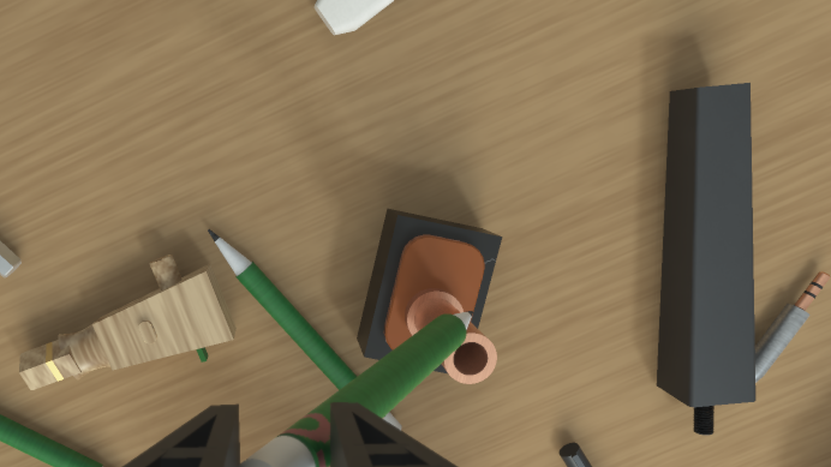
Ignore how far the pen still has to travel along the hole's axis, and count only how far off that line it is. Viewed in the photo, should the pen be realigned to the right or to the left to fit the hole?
Right
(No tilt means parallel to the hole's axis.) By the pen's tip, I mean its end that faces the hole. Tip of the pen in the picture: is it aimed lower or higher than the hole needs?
higher
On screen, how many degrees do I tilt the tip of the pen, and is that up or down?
2°, down
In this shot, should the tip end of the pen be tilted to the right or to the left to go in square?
It should be tilted to the left.
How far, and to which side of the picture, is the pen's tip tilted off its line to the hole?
31° to the right
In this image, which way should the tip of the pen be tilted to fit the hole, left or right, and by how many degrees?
Left, 31 degrees
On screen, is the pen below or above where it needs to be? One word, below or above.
above
